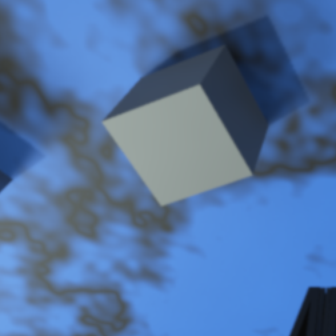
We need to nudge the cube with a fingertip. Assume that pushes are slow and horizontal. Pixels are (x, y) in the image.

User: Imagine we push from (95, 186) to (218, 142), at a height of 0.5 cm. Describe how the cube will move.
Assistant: It slides, and turns counterclockwise by about 45° (seen from above).

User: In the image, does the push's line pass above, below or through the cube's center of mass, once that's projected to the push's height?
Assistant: Below it

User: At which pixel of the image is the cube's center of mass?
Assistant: (193, 123)

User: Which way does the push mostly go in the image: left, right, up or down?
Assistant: right
